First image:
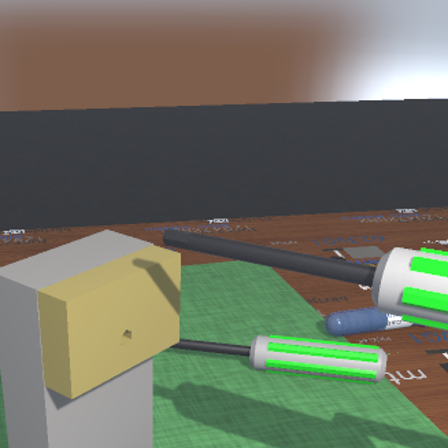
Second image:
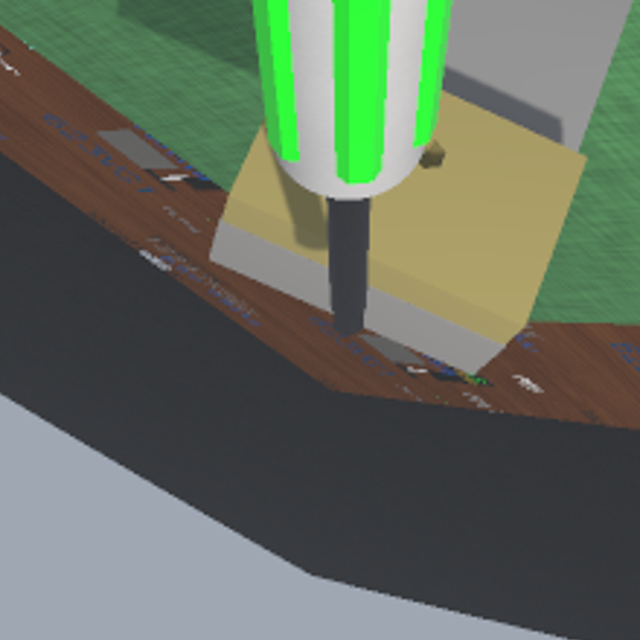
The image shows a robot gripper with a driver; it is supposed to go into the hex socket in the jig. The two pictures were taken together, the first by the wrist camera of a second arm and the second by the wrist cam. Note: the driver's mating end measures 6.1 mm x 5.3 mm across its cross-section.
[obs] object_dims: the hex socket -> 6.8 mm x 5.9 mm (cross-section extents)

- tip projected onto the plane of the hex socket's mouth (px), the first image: (130, 226)
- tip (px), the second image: (348, 321)
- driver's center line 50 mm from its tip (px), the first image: (303, 263)
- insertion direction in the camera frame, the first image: [-0.76, -0.33, 0.56]
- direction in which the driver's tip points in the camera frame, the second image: [0.00, 0.30, 0.96]
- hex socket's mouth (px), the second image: (429, 153)
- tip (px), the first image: (166, 236)
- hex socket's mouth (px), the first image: (126, 338)
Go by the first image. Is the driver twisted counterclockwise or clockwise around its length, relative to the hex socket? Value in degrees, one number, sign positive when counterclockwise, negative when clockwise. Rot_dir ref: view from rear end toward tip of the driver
22
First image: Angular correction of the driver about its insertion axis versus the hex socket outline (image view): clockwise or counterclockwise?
clockwise
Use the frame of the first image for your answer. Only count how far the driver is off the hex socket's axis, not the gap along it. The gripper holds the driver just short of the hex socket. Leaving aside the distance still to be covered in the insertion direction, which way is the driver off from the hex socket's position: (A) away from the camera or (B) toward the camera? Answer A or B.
B
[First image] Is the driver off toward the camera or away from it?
toward
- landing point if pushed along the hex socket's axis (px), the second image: (333, 343)
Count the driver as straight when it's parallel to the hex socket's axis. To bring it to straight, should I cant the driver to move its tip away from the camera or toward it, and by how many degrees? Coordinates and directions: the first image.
Tip away from the camera, 9°
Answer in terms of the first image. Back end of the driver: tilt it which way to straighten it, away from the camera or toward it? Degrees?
Toward the camera, 9°
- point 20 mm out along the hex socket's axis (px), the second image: (453, 114)
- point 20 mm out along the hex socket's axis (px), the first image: (166, 354)
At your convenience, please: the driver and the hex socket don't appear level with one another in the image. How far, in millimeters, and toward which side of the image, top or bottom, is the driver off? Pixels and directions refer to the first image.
Toward the top, 38.8 mm
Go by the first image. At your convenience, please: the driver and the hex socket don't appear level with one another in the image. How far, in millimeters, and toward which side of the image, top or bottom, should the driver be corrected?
Toward the bottom, 38.8 mm
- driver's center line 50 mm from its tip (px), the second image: (348, 210)
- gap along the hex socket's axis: 16.5 mm
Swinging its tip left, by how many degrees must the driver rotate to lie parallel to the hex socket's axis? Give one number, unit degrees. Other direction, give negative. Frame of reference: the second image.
10
